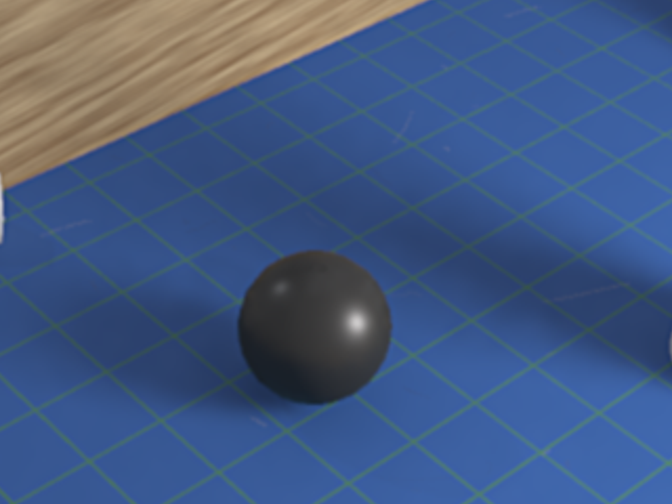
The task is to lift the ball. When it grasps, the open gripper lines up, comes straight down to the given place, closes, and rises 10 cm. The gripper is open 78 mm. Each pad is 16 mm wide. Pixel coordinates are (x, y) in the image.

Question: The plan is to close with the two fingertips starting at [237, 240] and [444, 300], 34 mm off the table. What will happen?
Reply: It slips out as the fingers close.
